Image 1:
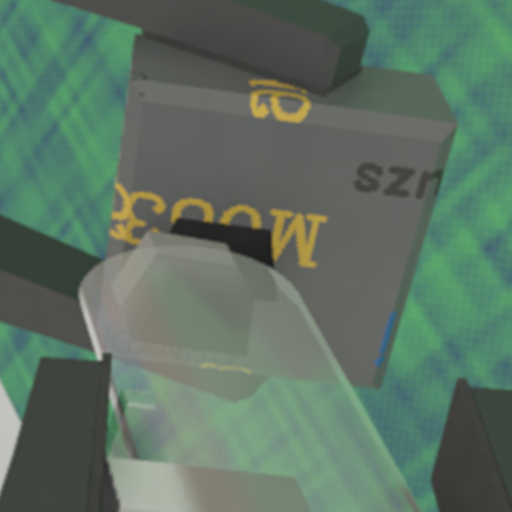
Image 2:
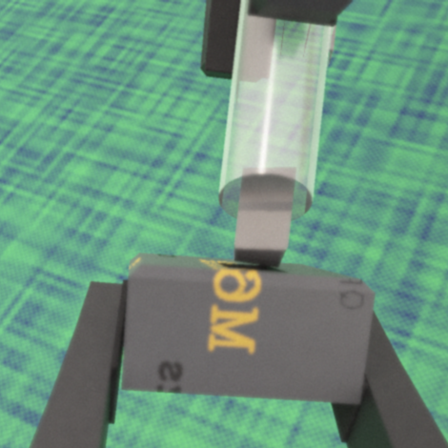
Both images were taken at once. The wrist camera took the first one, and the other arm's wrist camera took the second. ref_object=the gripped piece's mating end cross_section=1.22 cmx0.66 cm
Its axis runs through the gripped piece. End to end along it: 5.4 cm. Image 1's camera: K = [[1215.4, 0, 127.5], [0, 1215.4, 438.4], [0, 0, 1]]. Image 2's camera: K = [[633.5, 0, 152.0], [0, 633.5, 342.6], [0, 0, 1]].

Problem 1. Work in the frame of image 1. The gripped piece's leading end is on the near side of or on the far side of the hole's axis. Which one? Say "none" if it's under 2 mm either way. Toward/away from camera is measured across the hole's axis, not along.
none
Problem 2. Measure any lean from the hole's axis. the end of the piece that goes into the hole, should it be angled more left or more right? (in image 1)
right
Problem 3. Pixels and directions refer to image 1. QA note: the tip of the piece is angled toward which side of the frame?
Left
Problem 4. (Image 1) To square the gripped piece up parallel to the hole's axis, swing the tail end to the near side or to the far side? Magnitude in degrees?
Near side, 6°
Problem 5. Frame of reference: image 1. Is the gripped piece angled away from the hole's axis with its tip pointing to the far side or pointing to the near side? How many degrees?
Near side, 6°
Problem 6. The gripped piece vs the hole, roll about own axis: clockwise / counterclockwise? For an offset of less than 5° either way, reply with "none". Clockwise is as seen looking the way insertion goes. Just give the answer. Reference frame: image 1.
Clockwise
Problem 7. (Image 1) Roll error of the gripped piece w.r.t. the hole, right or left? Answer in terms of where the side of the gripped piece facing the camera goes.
Right
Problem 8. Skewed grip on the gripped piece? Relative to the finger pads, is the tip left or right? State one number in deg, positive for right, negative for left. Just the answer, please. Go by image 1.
-14
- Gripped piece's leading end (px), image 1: (176, 263)
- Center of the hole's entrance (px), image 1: (217, 259)
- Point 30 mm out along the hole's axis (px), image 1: (227, 421)
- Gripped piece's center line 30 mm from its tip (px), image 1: (258, 450)
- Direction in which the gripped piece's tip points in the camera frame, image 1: [-0.20, -0.63, 0.75]
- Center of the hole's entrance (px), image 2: (249, 266)
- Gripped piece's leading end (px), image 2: (258, 257)
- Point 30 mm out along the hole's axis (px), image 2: (271, 40)
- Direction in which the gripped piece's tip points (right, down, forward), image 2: [-0.12, 0.99, -0.06]
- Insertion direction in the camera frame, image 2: [-0.07, 0.98, 0.19]
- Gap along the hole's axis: 2 mm
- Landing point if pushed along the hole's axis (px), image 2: (257, 269)
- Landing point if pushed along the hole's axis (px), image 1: (176, 256)
